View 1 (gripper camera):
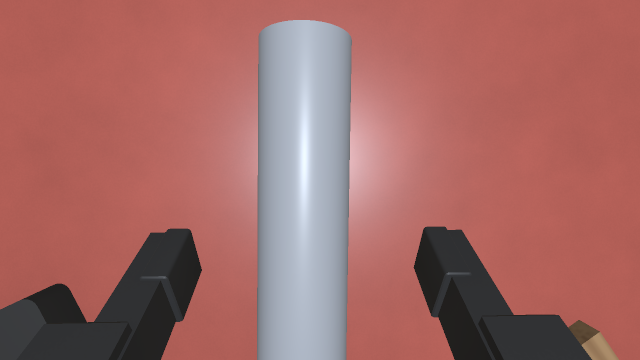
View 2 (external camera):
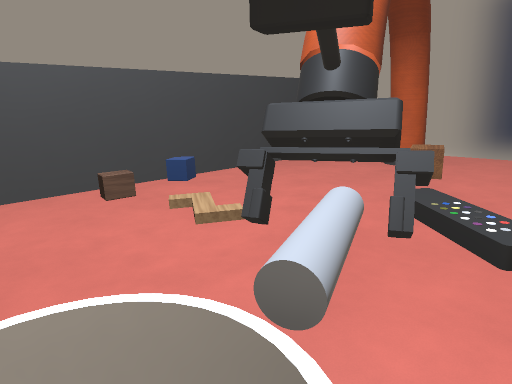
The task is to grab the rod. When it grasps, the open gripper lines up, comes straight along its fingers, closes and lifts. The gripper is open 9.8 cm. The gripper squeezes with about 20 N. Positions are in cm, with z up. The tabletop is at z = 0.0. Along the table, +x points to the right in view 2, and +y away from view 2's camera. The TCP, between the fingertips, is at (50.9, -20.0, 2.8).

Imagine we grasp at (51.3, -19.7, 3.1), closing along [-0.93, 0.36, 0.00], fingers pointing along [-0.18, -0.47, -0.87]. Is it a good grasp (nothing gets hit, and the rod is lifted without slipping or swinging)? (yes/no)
yes
